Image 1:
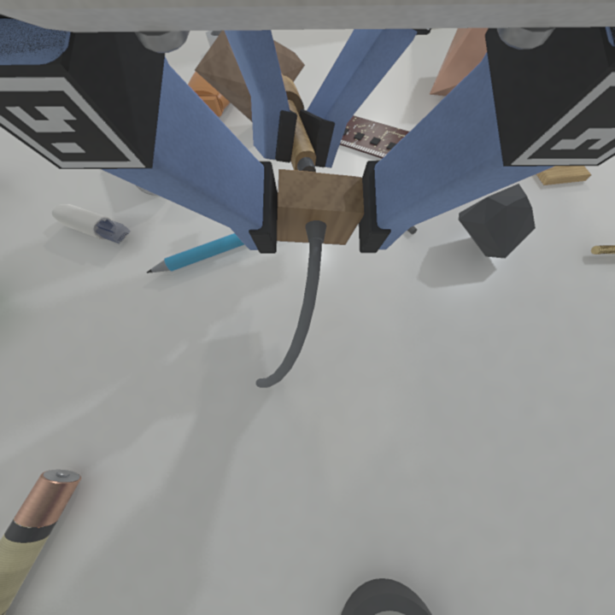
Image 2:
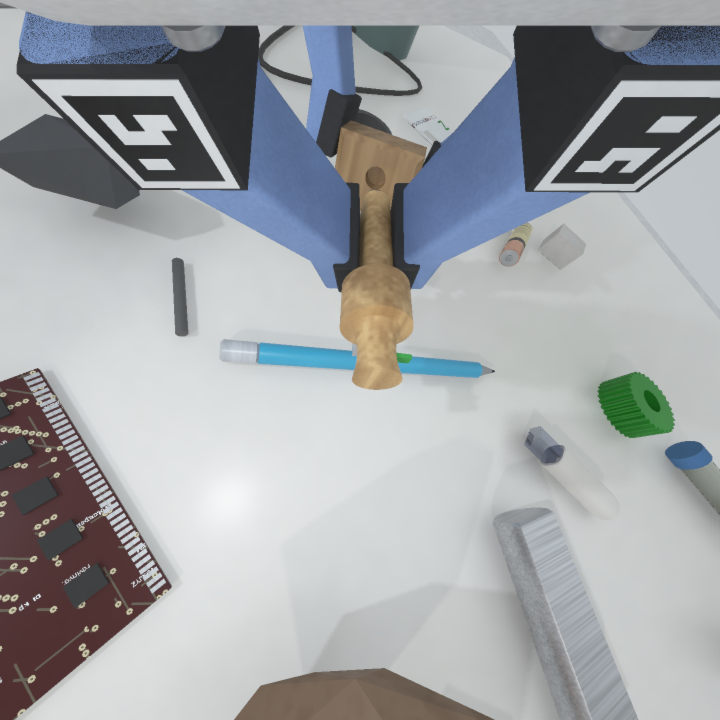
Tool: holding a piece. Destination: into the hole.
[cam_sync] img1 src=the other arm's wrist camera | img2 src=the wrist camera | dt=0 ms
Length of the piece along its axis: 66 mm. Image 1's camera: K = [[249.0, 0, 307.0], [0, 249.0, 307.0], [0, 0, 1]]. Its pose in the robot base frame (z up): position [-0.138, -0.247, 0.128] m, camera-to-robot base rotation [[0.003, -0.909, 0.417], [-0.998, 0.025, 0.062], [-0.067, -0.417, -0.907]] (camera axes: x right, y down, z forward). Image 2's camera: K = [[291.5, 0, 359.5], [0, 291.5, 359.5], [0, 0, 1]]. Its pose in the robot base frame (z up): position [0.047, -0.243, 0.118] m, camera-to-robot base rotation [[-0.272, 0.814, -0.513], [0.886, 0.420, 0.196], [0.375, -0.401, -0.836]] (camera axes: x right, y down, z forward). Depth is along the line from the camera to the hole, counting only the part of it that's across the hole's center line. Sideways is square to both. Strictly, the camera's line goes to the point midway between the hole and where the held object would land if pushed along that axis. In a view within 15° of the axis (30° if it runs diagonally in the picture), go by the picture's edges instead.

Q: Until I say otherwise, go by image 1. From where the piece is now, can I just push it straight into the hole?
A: No. Tilt the piece's rear end 14.8 degrees right and 9.7 degrees toward the camera, pivoting on its tip. Move the piece 2.6 mm right and 2.6 mm toward the camera. Then slide it straight in.

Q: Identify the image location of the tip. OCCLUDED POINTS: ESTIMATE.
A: [308, 173]

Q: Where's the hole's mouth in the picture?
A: [315, 188]

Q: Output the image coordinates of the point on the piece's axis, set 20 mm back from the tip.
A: [296, 141]

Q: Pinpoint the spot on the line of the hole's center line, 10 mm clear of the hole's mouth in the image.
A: [314, 166]

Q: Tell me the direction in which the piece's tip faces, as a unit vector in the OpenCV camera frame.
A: [0.26, 0.89, -0.38]

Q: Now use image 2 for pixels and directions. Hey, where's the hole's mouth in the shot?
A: [375, 178]

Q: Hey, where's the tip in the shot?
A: [374, 198]

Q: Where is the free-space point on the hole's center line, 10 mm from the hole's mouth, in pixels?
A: [370, 187]

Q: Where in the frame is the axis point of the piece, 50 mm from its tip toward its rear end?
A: [376, 321]

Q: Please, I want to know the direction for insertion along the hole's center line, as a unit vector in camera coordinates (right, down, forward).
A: [0.19, -0.72, 0.67]

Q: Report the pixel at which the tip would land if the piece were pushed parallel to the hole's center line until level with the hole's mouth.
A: [378, 189]

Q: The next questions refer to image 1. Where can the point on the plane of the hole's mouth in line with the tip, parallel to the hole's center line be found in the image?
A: [308, 193]

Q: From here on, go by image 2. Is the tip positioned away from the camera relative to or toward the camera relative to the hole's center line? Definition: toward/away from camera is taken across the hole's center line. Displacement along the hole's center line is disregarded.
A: away

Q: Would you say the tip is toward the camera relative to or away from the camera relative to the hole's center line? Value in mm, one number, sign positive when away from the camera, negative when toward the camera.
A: 2.5

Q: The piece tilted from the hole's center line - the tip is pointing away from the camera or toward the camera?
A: toward

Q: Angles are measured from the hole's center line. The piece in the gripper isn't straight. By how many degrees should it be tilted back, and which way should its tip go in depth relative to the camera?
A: 8.9°, tip away from the camera
